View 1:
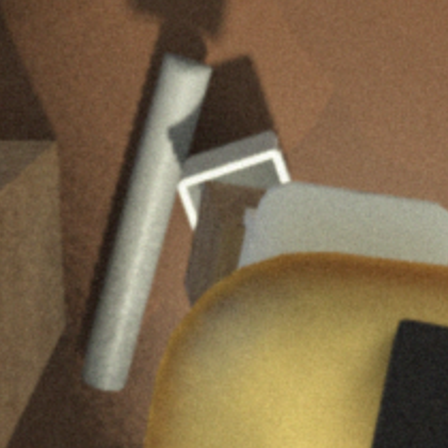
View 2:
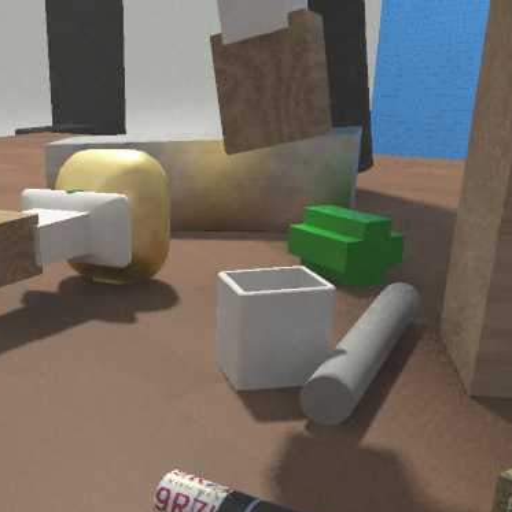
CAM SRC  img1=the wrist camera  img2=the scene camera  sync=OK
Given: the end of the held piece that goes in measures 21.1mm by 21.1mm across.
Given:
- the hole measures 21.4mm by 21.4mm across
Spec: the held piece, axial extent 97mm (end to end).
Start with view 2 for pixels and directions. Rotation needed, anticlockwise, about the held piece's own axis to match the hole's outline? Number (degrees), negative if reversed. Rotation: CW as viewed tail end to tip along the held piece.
30
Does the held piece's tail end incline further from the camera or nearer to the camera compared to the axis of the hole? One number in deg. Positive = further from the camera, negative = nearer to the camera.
5
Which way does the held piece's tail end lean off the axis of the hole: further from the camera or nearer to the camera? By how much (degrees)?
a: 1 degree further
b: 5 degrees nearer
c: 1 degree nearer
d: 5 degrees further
d
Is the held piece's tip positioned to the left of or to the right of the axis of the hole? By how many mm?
0.4 mm left
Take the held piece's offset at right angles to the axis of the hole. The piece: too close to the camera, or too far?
Too close
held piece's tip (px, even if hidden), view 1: (246, 238)
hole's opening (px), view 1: (244, 214)
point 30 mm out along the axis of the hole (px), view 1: (244, 252)
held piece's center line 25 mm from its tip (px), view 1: (272, 289)
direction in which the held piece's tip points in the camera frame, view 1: [-0.26, -0.23, 0.94]
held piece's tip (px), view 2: (279, 143)
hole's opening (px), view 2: (273, 279)
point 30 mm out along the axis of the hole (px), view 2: (280, 162)
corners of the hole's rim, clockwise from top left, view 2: (224, 272), (300, 267), (328, 286), (245, 292)
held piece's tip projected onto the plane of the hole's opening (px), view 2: (271, 283)
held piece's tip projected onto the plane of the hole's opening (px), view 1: (245, 196)
